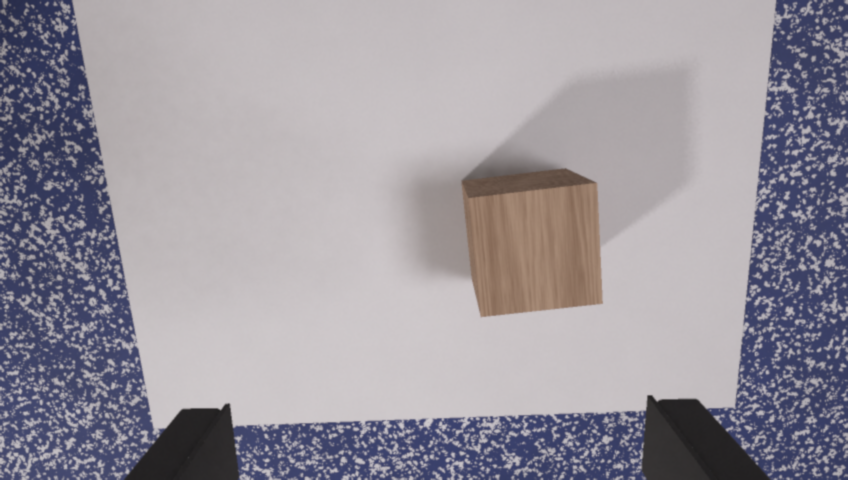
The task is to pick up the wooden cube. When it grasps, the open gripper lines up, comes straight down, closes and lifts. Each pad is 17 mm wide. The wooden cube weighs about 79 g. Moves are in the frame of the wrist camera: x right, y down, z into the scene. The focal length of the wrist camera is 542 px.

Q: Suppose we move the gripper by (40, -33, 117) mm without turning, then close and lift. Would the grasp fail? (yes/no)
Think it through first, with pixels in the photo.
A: Open fingertips: (429, 256) and (625, 251)
Their height above the table: 47 mm
Way in: clear.
The fingers overlap it by 4 mm from their tips.
Width at the pads: 51 mm
Once gripped, the pads press on it head-on.
Weight: about 79 g
Center of mass: (526, 237), 2 mm horizontally from the middle of where it's gripped
The pads can hold that.
Answer: no

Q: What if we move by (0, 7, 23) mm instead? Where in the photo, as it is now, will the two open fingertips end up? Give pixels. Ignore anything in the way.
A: (268, 432) and (604, 425)

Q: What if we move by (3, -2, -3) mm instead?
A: (243, 435) and (665, 427)

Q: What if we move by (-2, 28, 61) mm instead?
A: (295, 456) and (556, 451)

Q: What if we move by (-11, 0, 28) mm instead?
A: (231, 399) and (556, 393)

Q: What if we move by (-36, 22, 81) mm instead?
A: (212, 416) and (444, 411)
